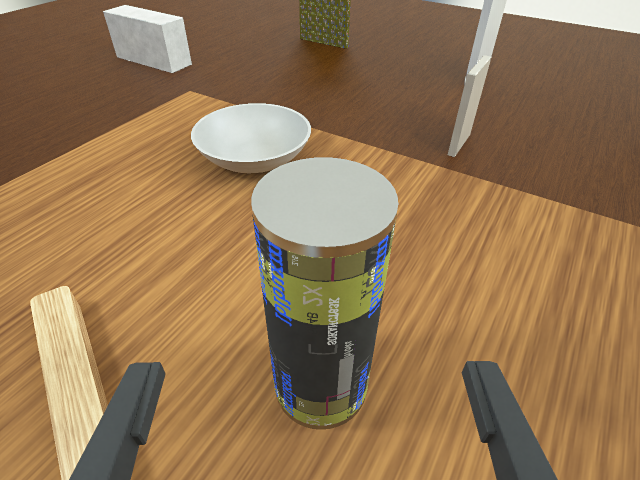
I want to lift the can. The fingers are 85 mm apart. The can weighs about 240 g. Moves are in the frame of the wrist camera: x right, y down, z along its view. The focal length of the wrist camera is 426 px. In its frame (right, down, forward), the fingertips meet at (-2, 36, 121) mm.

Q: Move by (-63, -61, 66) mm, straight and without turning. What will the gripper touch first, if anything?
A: The can

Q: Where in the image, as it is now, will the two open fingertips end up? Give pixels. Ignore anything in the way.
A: (75, 181) and (270, 182)

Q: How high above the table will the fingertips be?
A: 119 mm

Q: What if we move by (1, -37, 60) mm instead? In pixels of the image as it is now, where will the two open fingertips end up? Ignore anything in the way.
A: (219, 237) and (419, 237)

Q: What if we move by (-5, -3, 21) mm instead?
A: (171, 339) and (427, 338)

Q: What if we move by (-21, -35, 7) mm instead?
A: (102, 242) and (385, 242)

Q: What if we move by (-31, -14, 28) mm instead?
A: (103, 303) and (347, 303)

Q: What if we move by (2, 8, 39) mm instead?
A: (207, 356) and (433, 355)

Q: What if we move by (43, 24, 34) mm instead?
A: (318, 404) and (551, 403)

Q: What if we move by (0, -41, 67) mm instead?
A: (219, 229) and (412, 229)

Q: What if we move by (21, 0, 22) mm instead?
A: (252, 347) and (504, 346)
